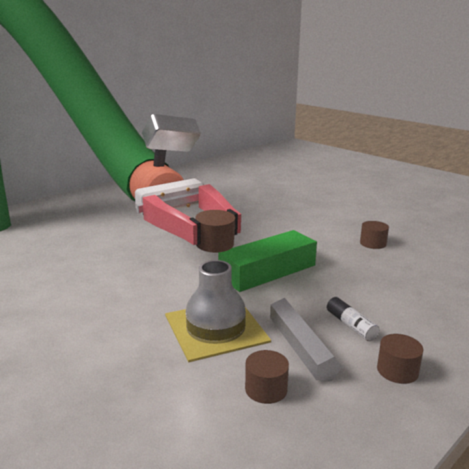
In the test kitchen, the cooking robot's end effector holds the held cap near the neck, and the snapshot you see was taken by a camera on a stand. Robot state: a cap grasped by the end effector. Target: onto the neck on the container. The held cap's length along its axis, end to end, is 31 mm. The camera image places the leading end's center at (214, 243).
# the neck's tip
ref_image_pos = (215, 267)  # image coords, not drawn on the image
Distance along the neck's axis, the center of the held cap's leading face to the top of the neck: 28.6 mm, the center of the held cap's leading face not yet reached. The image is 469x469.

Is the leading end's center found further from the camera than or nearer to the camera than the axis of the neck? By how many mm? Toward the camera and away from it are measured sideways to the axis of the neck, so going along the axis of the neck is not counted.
Hard to tell from this view: probably between 7 mm nearer and 4 mm further. I'd look again from closer, or from another side.

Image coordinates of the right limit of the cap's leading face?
(234, 243)

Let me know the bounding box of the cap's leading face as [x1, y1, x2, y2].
[195, 235, 234, 252]

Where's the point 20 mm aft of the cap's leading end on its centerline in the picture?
(215, 227)

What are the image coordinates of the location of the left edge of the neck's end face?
(199, 267)

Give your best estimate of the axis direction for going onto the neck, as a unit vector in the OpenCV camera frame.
[0.00, 0.91, 0.41]

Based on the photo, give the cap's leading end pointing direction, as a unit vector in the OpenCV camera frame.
[-0.03, 0.90, 0.43]

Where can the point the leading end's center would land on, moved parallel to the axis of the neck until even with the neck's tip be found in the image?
(215, 267)

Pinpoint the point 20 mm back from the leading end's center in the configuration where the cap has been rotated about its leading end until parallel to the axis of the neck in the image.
(214, 226)
